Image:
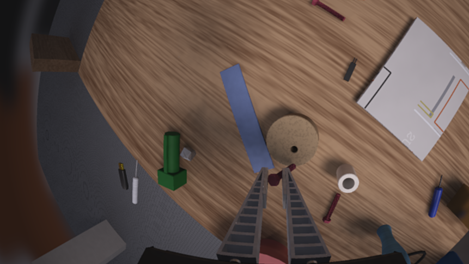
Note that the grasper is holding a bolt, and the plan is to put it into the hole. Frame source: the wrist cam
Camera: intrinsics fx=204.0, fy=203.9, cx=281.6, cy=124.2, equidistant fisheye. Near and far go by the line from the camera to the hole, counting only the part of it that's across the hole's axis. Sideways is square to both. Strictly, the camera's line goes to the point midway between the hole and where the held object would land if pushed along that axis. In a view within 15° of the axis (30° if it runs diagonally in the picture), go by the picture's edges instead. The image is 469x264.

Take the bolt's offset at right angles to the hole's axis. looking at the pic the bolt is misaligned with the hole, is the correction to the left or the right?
to the left

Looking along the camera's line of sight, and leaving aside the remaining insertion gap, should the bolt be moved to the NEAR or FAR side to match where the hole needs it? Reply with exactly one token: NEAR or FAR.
NEAR

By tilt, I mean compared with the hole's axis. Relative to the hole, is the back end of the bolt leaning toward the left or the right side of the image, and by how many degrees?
Toward the left side, 14 degrees

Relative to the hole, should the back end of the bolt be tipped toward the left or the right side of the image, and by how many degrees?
Toward the right side, 14 degrees
